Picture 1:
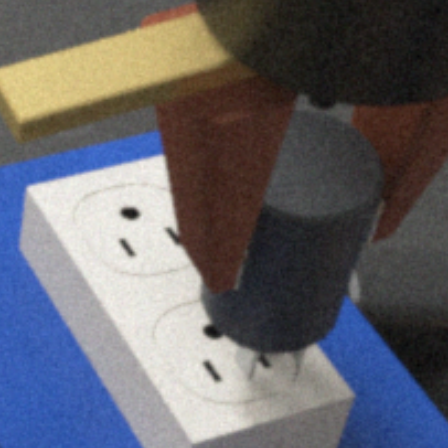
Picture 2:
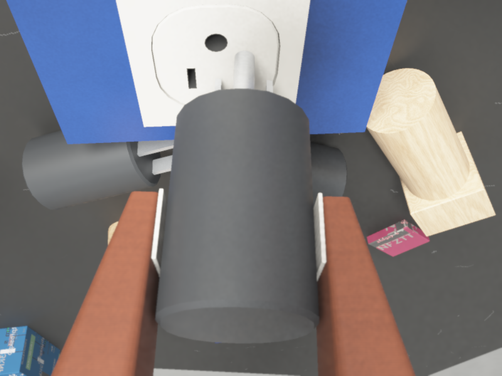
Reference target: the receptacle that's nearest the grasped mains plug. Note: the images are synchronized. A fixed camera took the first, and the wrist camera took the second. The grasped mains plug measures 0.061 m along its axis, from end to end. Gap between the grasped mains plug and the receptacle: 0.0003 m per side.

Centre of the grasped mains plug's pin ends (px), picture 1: (257,344)
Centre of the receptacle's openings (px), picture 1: (225,348)
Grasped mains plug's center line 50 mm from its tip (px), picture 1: (296,200)
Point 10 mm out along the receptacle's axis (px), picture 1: (233,318)
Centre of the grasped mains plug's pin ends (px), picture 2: (244,73)
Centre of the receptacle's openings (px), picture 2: (216,62)
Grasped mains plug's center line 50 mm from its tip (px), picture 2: (238,268)
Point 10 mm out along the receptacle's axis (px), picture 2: (218,92)
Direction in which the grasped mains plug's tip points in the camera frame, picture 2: [0.01, -0.87, 0.49]
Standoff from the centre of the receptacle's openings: 2 mm
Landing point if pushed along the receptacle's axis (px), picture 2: (243,68)
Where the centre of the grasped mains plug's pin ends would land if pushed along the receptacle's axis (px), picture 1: (255,349)
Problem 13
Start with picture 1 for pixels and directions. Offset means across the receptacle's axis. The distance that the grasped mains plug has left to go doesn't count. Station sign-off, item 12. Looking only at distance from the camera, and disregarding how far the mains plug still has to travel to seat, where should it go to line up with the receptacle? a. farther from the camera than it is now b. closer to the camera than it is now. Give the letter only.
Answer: b
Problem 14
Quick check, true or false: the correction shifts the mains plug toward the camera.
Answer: True
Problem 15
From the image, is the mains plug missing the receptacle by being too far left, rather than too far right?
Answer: No
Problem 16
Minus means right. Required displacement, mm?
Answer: 7 mm
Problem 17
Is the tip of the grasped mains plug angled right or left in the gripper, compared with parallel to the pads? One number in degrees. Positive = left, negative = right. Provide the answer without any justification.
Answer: 0
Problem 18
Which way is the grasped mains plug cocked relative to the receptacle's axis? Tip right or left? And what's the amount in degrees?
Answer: 0 degrees
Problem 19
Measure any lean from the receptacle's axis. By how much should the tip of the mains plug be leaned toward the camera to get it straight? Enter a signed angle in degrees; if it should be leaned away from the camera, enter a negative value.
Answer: 8°
